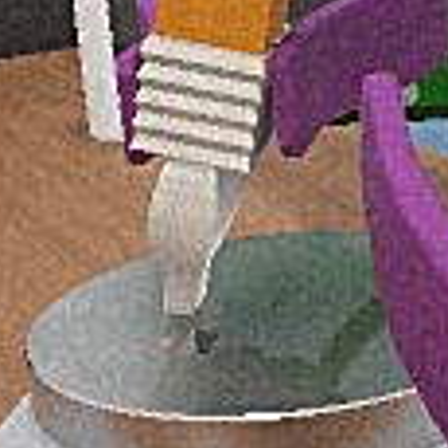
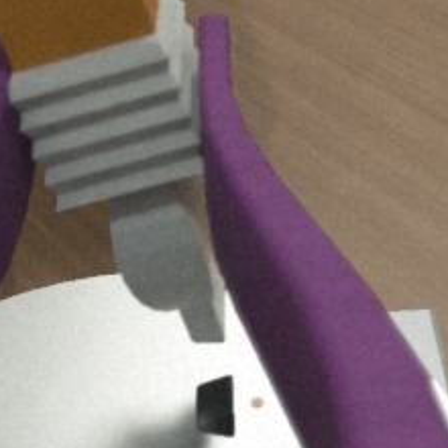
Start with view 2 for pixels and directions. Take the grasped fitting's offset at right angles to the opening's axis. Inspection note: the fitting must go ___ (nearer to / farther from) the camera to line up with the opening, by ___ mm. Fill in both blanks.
Nearer to, 5.6 mm
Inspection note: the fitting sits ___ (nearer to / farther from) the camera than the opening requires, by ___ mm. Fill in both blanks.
Farther from, 5.6 mm
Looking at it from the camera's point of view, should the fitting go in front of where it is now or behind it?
front
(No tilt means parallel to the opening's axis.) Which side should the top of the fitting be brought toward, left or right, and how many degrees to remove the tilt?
Right, 14°
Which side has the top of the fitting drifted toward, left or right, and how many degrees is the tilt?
Left, 14°
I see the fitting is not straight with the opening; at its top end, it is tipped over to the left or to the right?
It is tipped to the left.
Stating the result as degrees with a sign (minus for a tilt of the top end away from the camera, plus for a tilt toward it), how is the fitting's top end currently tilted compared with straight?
-5°
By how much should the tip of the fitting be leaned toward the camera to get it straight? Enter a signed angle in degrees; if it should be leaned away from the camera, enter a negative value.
-5°
